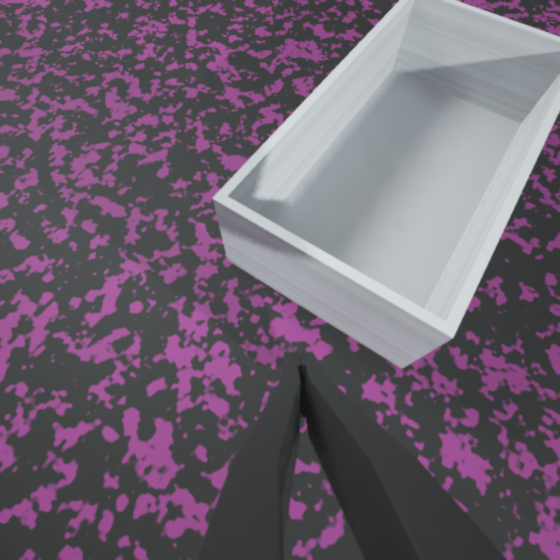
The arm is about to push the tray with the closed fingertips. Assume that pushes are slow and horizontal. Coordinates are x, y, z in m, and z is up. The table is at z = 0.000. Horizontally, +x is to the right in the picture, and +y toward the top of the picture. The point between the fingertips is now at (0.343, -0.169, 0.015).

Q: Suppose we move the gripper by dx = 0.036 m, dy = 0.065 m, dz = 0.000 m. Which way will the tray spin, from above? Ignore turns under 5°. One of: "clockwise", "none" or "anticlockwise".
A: none

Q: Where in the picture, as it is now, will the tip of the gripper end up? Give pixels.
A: (371, 236)

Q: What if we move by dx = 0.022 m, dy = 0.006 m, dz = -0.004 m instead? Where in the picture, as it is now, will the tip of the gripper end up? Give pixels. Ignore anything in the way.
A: (350, 363)
